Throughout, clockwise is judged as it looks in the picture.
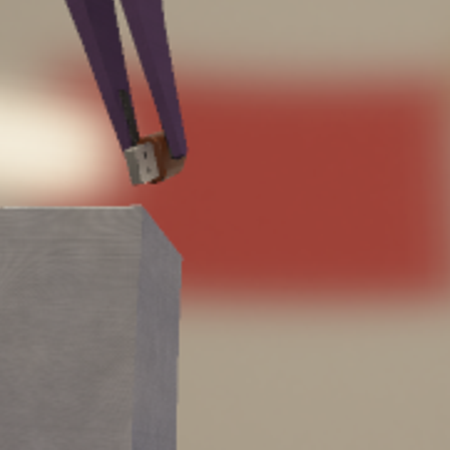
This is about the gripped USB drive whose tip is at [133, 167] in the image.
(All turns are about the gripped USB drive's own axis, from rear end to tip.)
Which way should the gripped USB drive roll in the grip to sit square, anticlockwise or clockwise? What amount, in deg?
Anticlockwise, 17 degrees

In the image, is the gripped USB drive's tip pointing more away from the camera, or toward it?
Toward
